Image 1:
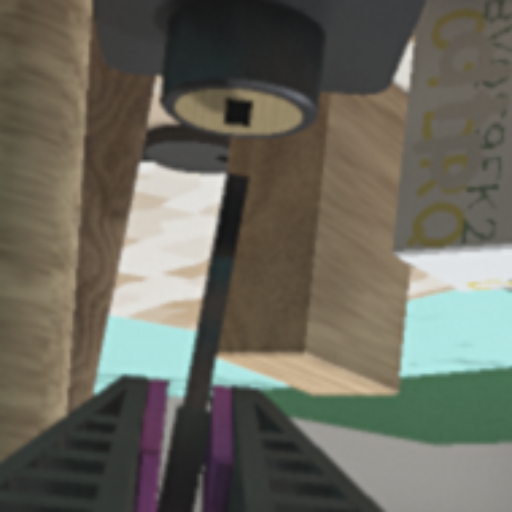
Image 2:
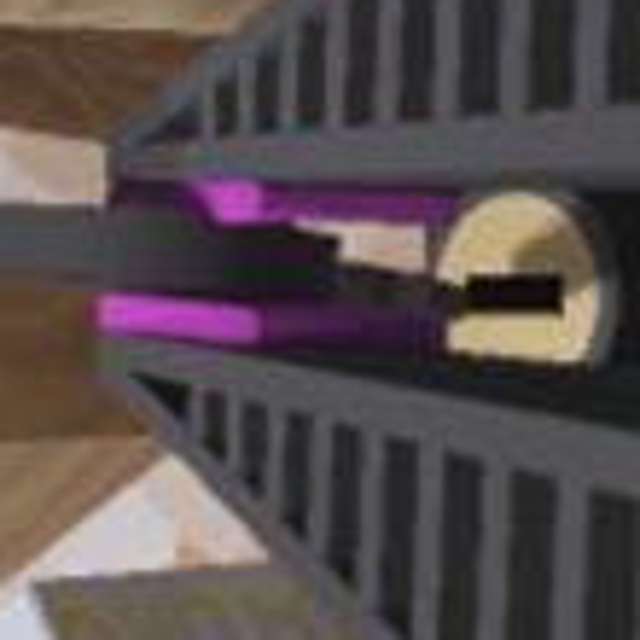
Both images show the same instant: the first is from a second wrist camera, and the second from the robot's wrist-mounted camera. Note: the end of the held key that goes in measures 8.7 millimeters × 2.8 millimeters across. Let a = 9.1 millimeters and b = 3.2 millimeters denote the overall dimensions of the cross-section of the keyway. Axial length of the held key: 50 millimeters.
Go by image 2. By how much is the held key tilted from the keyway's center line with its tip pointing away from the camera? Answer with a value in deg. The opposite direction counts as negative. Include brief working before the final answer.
If it were straight, the held key would be seen about 39° from end-on
It's seen about 27° from end-on
Its rear end leans 39 - 27 = 12° nearer to the camera, so its tip points further from the camera
So: 12
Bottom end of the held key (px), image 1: (236, 180)
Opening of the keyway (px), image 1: (238, 112)
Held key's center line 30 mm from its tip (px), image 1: (191, 426)
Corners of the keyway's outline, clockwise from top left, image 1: (225, 97), (254, 99), (250, 126), (223, 124)
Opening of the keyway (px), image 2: (514, 295)
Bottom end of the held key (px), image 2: (451, 303)
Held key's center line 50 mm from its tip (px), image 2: (51, 236)
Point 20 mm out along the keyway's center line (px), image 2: (330, 293)
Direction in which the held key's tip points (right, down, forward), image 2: [0.59, 0.06, 0.81]
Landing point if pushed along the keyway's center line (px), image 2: (521, 303)
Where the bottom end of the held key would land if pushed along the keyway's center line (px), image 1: (243, 111)

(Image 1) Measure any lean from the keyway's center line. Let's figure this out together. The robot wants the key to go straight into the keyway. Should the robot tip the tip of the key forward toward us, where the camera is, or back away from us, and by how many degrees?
Forward toward us, 13 degrees.

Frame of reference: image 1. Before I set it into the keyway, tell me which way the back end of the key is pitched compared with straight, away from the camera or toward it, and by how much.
Toward the camera by 13°
